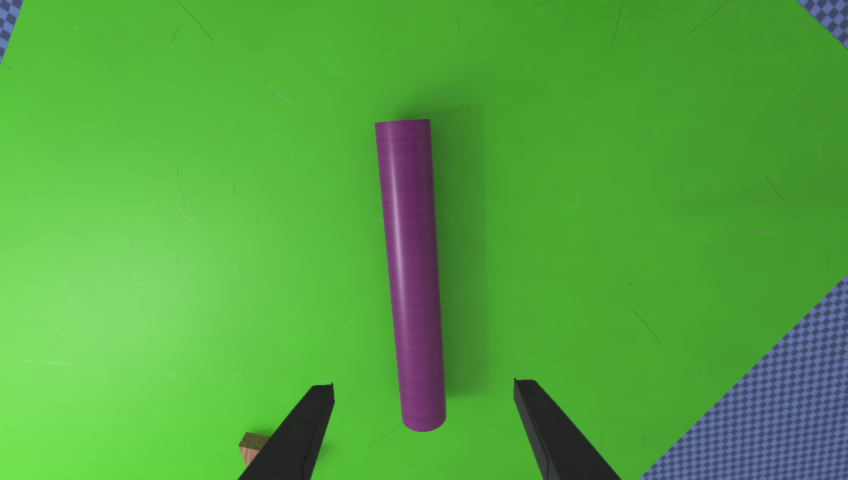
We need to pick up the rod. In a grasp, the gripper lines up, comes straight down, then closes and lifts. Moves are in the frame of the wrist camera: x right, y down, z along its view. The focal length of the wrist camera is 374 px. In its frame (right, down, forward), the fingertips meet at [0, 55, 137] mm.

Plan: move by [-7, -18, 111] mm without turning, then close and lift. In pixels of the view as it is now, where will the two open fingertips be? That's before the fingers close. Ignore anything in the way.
[363, 296] and [463, 294]

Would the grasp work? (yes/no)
no

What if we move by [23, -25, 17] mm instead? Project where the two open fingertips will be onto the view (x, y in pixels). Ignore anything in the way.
[400, 315] and [560, 311]

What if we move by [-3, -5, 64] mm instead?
[357, 334] and [479, 331]

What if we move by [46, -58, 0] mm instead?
[459, 234] and [638, 230]
